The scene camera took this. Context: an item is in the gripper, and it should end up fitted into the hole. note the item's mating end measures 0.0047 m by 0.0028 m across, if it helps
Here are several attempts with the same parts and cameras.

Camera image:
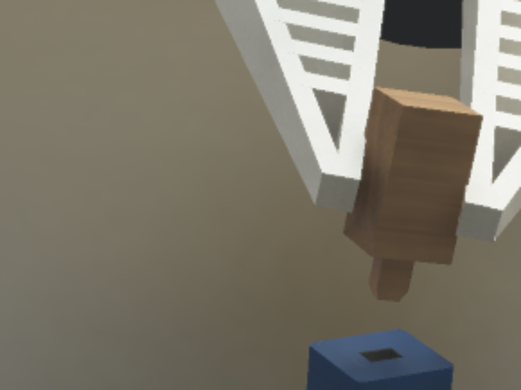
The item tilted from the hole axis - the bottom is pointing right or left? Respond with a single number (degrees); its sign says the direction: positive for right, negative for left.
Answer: -7.3

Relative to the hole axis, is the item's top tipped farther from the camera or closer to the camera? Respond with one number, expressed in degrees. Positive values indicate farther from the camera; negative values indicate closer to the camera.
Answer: 5.8

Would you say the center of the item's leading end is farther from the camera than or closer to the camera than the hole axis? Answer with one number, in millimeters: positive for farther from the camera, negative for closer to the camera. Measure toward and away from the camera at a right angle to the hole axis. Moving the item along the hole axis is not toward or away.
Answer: 0

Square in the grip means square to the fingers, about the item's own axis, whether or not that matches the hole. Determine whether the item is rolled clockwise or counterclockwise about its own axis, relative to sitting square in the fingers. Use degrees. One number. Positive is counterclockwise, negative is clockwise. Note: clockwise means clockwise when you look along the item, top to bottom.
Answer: 21.9

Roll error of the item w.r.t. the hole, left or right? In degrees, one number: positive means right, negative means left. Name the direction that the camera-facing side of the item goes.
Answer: -9.6

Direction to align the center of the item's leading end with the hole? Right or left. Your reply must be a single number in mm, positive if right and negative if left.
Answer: 0

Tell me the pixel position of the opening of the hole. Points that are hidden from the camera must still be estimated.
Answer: (381, 354)

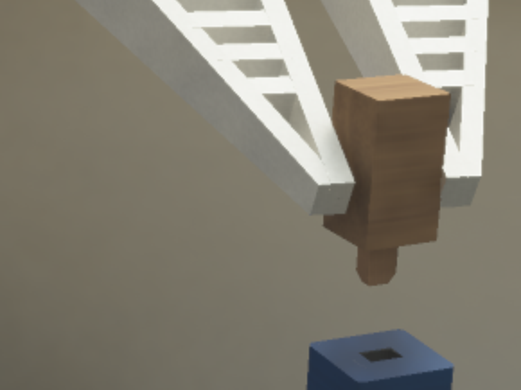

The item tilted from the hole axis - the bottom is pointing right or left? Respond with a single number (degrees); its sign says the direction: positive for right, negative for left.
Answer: -0.7

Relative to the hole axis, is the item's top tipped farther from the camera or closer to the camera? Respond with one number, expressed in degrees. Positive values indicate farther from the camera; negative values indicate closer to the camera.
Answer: 0.5

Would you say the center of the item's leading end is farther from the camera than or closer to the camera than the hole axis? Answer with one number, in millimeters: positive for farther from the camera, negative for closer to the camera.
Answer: 2

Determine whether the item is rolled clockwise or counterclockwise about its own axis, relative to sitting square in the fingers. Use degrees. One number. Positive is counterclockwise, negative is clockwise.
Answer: 12.6

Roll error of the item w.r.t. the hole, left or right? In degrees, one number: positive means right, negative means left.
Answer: 3.4

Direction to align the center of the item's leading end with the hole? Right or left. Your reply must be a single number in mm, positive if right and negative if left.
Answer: 2

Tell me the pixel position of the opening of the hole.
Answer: (381, 354)

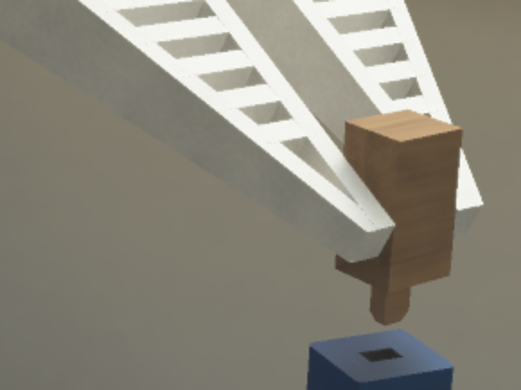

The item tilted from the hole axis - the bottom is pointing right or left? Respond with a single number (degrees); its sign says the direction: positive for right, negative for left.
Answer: 0.0

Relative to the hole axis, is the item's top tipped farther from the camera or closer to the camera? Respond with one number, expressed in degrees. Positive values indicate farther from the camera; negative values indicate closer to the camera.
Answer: 0.0

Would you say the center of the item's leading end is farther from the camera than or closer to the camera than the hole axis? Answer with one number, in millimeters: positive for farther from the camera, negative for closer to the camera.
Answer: -1

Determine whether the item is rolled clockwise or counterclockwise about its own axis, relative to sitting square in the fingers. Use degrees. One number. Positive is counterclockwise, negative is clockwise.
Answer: 0.0

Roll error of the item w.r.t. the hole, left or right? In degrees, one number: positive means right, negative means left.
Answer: 13.0

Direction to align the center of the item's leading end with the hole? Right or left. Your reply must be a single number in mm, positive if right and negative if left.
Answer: -1

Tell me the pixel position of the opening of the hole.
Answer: (381, 354)
